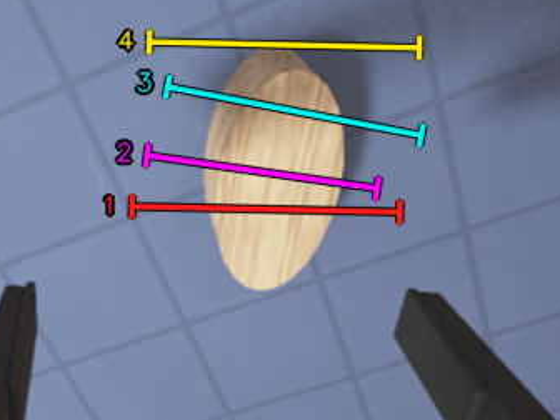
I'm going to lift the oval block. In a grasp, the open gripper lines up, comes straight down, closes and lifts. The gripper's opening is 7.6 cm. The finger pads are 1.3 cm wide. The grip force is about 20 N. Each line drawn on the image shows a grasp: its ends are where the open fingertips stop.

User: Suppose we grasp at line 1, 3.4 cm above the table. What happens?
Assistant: The fingers miss it, and close on air.
